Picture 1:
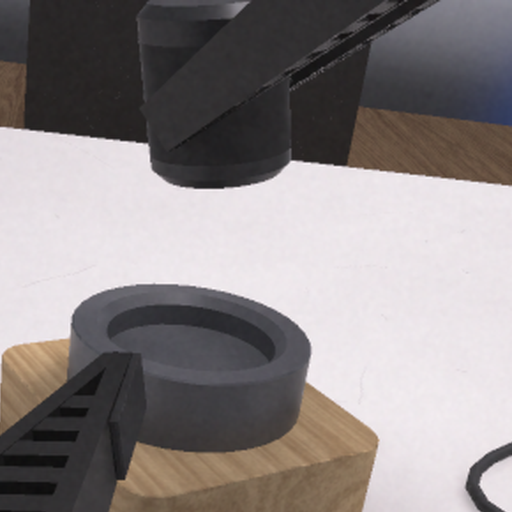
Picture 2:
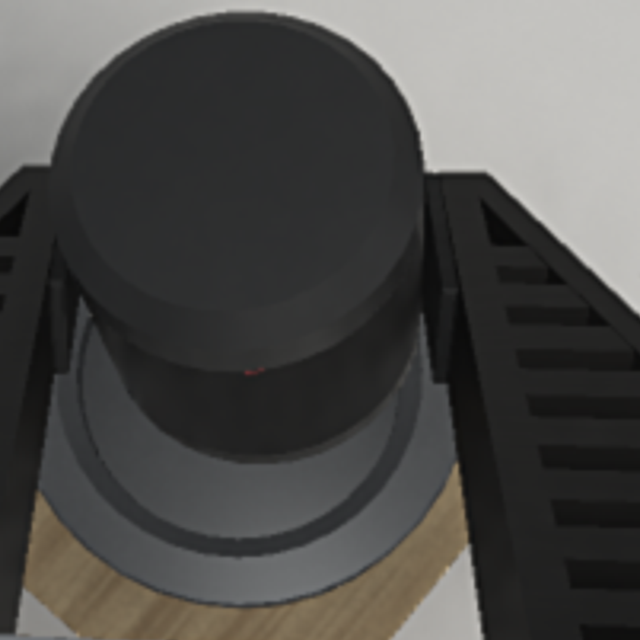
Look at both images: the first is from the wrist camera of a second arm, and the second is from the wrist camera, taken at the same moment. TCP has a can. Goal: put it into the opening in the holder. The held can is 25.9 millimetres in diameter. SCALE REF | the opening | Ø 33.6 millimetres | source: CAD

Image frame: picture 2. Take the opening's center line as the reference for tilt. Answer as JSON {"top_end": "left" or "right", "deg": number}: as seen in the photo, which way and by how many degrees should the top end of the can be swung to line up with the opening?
{"top_end": "right", "deg": 3}

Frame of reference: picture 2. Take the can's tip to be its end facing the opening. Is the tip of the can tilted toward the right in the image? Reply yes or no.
yes

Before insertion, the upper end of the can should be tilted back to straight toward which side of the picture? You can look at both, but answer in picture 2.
Right

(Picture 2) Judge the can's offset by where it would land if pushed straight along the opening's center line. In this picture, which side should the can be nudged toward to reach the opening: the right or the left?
It should be nudged toward the left.

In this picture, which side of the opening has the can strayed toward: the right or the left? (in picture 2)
It has strayed toward the right.

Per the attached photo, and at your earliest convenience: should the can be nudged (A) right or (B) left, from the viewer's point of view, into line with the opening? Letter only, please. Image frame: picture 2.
B

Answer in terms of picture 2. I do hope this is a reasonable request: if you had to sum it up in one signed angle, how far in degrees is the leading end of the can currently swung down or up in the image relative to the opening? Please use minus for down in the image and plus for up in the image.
-11°

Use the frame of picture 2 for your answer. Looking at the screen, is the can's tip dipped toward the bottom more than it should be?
Yes

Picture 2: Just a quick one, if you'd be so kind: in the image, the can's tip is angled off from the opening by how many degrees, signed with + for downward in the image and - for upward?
+11°
